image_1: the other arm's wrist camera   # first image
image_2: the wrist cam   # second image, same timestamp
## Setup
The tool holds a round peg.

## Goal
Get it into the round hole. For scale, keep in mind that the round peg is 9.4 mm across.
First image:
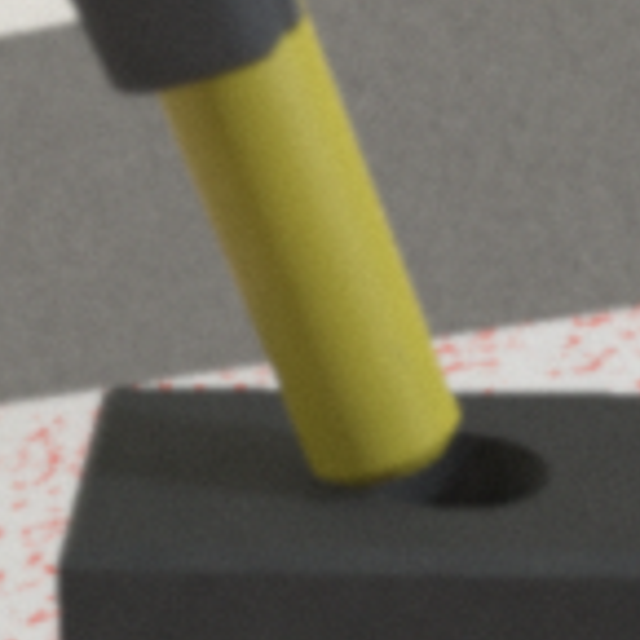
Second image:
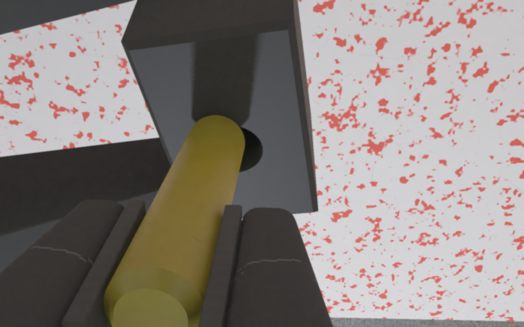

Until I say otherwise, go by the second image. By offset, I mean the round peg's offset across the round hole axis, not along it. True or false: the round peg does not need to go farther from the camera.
False
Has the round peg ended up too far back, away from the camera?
No
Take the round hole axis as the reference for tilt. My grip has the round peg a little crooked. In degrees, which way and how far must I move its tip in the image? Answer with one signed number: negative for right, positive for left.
5°
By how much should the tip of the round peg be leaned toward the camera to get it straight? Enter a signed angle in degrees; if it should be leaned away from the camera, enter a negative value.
21°
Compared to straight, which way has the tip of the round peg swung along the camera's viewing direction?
Away from the camera
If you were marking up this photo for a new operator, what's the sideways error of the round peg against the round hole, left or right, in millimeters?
Left, 2 mm
